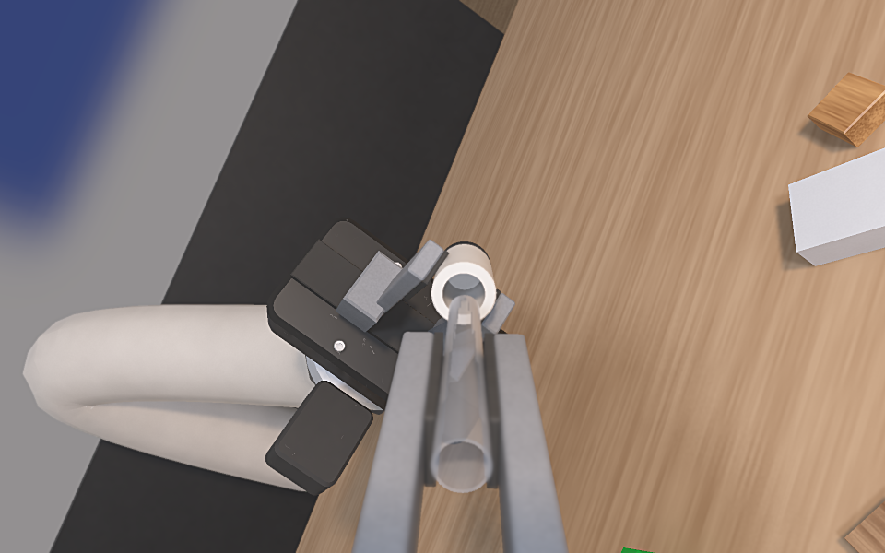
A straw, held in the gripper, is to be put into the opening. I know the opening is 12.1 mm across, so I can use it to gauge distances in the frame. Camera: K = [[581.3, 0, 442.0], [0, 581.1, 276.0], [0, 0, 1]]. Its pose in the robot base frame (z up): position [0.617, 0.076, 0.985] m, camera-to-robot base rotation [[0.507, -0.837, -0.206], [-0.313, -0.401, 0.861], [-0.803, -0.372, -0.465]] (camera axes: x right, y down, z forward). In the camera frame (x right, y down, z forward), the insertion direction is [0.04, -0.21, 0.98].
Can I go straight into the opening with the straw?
Yes. It's lined up and straight, so slide it straight in.
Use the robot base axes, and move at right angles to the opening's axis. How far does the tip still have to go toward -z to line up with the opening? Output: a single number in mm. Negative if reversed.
0.5
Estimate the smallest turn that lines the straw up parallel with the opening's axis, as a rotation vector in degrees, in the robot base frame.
[0, 0, 0]
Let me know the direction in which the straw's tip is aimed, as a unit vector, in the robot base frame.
[0.00, 0.91, -0.41]
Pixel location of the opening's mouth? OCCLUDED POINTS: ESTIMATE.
[463, 294]
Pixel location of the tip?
[464, 309]
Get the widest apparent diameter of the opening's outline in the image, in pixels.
43 px
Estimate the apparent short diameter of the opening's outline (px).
41 px
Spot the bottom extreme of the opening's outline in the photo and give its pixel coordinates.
[463, 314]
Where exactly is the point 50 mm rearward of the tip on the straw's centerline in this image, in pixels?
[462, 395]
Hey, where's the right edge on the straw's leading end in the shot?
[479, 310]
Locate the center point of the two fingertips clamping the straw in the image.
[463, 361]
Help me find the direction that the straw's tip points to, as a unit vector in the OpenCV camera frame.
[0.04, -0.21, 0.98]
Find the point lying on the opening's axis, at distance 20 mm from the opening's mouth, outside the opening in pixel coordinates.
[463, 314]
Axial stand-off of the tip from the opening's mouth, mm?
Hard to tell when looking along the axis: about 11 to 28 mm. A look from the side would help.
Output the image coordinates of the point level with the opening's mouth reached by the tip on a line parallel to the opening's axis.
[464, 289]
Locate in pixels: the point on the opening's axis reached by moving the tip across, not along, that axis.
[463, 315]
